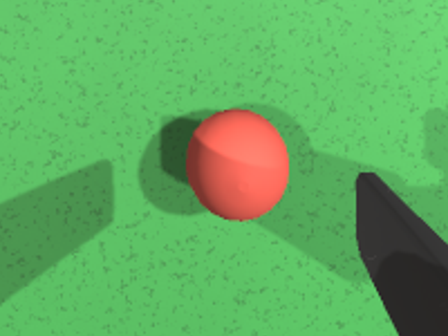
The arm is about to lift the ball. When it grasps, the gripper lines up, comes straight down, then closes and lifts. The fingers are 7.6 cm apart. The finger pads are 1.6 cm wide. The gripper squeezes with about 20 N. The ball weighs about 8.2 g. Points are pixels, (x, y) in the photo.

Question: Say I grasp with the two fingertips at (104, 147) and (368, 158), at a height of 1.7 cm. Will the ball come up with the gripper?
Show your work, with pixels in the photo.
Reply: Way in: clear.
The fingers overlap it by 1.2 cm from their tips.
Width at the pads: 2.8 cm
Once gripped, the pads press on it about 10° from head-on.
Weight: about 8.2 g
Center of mass: (237, 163), 0.4 cm horizontally from the middle of where it's gripped
The pads can hold that.
Answer: Yes
